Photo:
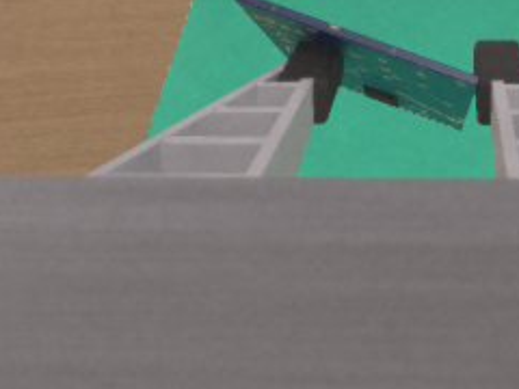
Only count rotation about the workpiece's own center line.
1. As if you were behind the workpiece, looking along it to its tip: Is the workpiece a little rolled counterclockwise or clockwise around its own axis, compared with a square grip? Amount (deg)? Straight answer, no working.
Clockwise, 19 deg

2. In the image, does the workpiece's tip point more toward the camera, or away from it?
Away

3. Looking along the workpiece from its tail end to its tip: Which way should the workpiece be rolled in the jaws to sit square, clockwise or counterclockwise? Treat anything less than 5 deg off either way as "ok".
Counterclockwise

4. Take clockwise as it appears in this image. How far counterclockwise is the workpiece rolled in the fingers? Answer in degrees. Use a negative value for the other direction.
-19
